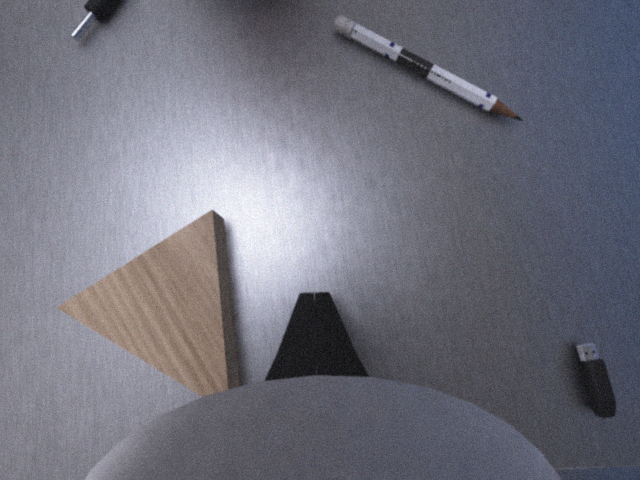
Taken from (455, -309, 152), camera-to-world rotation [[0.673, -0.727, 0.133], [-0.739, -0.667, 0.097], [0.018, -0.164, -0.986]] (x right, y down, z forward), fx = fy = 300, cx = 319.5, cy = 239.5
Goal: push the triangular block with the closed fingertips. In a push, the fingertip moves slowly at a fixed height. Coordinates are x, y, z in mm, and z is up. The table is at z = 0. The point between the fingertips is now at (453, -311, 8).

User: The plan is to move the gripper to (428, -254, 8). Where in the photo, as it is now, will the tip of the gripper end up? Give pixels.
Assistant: (192, 253)

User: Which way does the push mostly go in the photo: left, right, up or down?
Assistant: left

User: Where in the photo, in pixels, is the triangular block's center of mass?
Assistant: (175, 305)

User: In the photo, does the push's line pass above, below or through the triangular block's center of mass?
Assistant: Above it

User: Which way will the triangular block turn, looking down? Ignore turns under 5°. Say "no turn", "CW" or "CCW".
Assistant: CCW
